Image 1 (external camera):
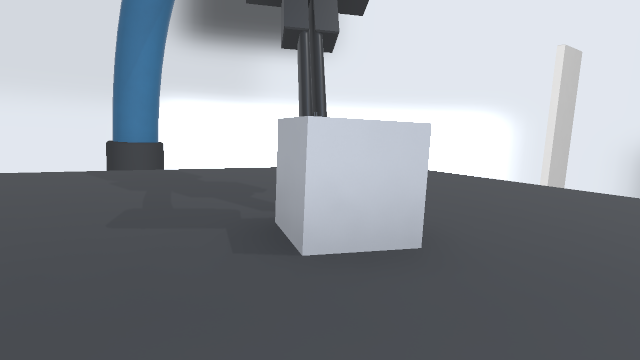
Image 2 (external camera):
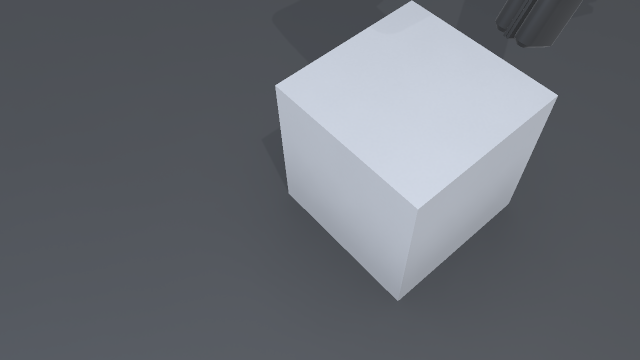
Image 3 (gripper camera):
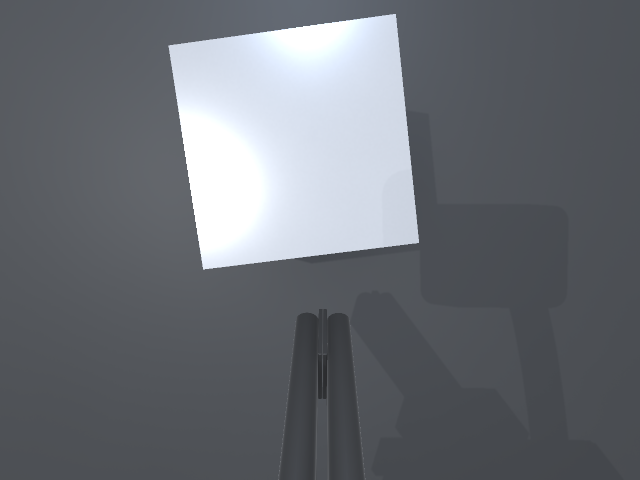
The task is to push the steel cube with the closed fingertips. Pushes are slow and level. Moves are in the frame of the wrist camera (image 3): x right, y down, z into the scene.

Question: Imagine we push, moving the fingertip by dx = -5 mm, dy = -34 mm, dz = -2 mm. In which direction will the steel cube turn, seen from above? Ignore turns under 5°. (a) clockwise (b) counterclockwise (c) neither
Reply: c

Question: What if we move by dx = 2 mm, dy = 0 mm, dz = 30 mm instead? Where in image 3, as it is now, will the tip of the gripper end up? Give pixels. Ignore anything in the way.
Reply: [327, 309]
